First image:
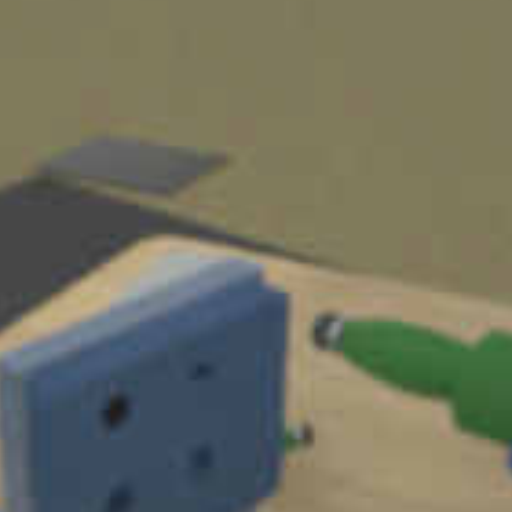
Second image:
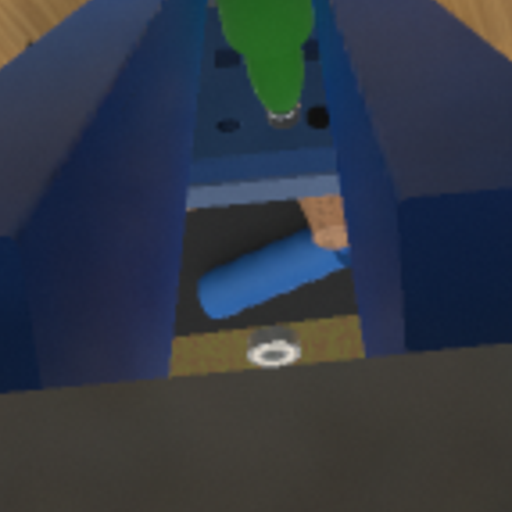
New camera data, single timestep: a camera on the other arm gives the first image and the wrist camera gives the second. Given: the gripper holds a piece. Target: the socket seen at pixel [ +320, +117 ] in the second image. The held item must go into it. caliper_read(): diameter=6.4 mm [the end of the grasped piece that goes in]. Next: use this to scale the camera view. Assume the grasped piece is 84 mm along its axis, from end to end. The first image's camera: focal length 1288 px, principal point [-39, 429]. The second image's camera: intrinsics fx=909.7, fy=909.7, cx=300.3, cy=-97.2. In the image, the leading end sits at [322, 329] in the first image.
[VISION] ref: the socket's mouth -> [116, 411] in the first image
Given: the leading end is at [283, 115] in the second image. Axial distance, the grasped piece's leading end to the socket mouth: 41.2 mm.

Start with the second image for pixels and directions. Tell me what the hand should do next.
Swing the piece's rear end 2.0° right and 2.7° to the far side, pivoting on its leading end. Move the piece 7.9 mm right and 29.3 mm to the far side. Then guide it straight in.
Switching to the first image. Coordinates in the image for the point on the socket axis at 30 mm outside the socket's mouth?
[230, 473]
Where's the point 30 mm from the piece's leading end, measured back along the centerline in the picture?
[492, 384]
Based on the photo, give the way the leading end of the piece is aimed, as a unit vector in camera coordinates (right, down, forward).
[-0.60, -0.32, 0.73]
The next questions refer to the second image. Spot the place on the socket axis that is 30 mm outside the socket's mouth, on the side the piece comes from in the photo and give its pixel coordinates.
[315, 36]
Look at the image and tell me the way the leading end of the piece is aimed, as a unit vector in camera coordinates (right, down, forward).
[0.08, 0.72, 0.68]
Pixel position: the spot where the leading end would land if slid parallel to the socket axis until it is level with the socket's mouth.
[294, 227]
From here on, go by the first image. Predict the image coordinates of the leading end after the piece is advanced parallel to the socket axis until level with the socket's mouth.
[146, 258]
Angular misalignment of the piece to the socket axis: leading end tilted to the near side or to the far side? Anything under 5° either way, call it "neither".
neither
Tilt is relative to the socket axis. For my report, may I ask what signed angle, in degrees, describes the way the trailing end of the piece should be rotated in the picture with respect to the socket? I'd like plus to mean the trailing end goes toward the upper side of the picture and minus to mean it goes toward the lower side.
-3.4°
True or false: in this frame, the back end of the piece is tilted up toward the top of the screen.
True
